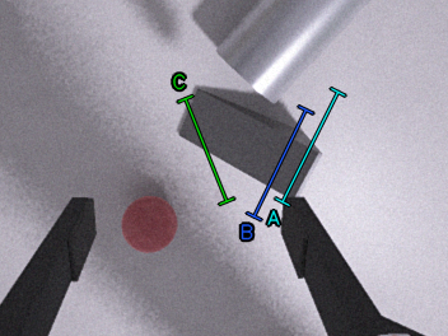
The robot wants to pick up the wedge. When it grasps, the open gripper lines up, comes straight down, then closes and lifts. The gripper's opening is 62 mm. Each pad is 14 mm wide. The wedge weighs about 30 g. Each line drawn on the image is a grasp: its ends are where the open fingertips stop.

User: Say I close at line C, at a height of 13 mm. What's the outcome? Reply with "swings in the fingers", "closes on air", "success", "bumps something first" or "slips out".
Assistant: slips out
